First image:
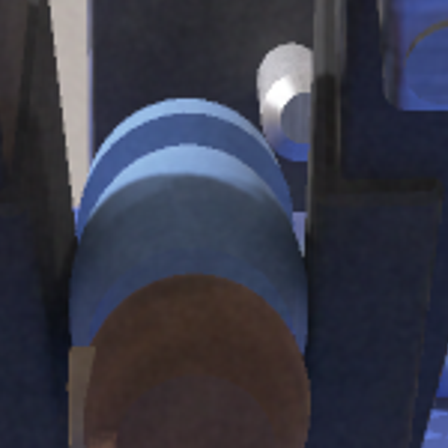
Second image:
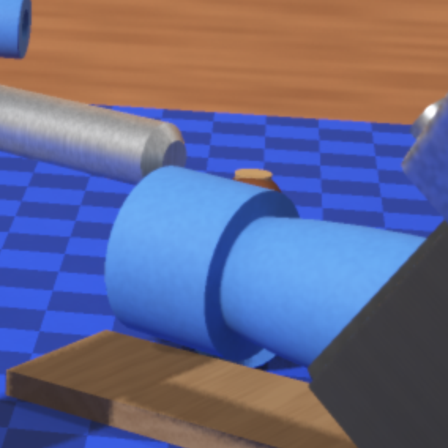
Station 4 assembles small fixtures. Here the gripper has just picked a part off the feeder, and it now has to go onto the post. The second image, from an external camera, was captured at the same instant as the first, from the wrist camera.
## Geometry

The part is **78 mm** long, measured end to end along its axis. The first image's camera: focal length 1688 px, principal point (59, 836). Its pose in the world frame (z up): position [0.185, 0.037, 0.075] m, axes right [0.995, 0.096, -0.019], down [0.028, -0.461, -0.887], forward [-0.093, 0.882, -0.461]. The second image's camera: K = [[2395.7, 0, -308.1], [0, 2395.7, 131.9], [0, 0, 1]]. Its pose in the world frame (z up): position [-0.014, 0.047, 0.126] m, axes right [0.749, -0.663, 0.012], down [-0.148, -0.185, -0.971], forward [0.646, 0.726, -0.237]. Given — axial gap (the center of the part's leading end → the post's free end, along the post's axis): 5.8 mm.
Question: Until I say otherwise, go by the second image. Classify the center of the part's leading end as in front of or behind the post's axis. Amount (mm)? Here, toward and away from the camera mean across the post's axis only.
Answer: 7.7 mm in front

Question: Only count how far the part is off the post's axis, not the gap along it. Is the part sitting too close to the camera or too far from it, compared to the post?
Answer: Too close

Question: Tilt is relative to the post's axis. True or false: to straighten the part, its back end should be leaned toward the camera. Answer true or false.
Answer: true

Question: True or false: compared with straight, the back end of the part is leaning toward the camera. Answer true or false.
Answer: false

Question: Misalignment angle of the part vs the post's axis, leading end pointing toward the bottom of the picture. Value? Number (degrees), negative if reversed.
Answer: -0.3
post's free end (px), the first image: (304, 118)
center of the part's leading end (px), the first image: (183, 207)
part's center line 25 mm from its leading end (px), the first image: (185, 257)
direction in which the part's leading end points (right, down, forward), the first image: [0.06, -0.48, 0.88]
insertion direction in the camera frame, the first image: [0.10, -0.46, 0.88]
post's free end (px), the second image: (174, 159)
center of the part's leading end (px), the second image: (154, 248)
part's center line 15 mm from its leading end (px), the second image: (279, 282)
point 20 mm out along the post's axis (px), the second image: (334, 197)
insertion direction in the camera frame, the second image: [-0.66, -0.19, 0.73]
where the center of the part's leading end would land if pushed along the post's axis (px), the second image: (110, 235)
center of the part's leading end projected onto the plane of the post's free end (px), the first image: (185, 198)
